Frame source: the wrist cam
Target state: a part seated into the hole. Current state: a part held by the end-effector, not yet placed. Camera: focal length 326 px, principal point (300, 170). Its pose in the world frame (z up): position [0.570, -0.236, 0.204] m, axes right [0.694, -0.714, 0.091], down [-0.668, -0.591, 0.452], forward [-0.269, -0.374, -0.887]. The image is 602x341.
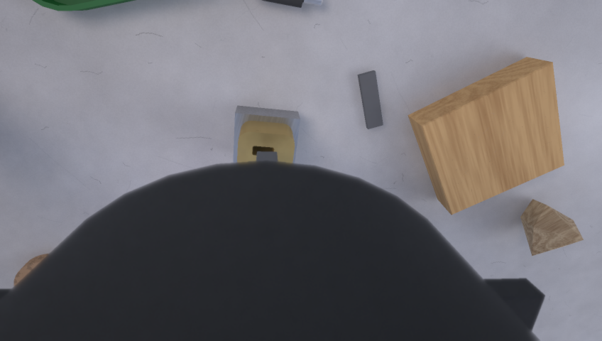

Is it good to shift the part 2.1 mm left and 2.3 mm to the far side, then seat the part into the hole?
No. Tilt the part's back end 6 degrees to the far side, pivoting on its leading end. Turn it 4 degrees clockwise, as seen from its back end. Then make that move, and slide it straight in.

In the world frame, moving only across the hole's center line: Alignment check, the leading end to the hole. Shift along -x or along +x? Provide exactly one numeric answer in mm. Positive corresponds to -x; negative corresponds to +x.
3.2

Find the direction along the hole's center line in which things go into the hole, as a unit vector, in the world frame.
[0.00, 0.00, -1.00]

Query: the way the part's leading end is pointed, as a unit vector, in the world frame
[-0.08, -0.08, -0.99]

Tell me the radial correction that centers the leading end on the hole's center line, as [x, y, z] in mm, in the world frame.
[-3.2, 0.1, 0.0]

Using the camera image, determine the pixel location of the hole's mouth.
(263, 151)

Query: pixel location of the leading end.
(267, 155)

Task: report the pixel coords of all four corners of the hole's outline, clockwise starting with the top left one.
(252, 145), (274, 147), (273, 156), (251, 155)

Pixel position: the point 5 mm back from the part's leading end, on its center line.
(267, 158)

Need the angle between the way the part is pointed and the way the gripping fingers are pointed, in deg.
0

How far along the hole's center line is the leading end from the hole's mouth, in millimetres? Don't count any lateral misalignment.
10.5 mm

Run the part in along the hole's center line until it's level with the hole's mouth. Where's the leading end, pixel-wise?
(267, 147)

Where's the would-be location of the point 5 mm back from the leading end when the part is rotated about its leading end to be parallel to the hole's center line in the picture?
(267, 159)

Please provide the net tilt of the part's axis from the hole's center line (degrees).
6
